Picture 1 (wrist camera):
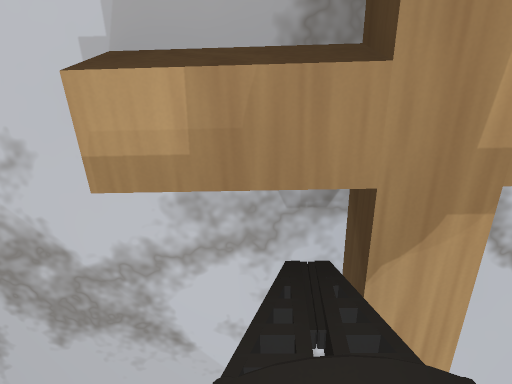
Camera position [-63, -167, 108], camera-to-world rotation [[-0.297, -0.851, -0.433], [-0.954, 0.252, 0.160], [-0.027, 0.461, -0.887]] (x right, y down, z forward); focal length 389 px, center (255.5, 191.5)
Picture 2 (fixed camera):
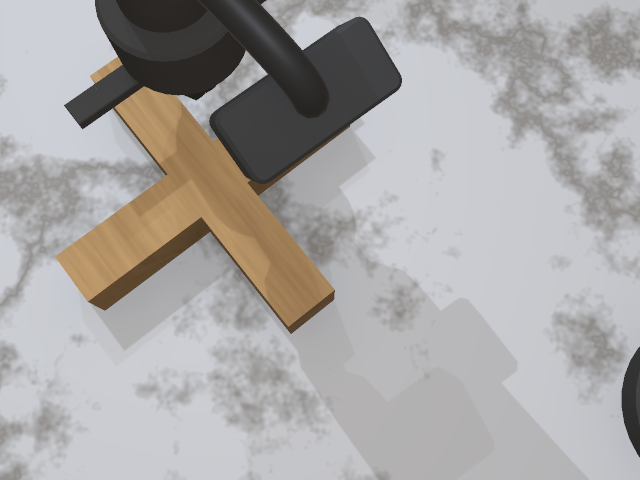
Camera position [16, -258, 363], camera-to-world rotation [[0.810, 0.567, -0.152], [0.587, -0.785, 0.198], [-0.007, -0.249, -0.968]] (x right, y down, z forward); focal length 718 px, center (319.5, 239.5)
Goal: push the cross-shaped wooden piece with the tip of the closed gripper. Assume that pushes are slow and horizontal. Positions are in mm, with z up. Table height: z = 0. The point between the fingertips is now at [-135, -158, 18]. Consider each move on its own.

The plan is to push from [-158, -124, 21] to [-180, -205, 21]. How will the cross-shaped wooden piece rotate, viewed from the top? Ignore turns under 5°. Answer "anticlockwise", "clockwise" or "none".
anticlockwise

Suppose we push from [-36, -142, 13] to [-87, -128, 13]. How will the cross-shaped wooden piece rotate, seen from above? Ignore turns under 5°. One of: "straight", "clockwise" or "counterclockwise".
counterclockwise

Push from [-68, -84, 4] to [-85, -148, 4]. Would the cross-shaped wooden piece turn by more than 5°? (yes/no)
no

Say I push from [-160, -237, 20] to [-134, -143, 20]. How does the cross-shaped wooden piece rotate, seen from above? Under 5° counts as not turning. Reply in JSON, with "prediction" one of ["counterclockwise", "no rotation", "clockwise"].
{"prediction": "clockwise"}

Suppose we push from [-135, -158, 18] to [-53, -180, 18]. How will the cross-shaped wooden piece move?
It slides, and turns clockwise by about 35° (seen from above).

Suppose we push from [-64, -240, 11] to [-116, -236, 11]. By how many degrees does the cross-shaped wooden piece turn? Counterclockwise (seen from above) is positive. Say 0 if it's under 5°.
-15
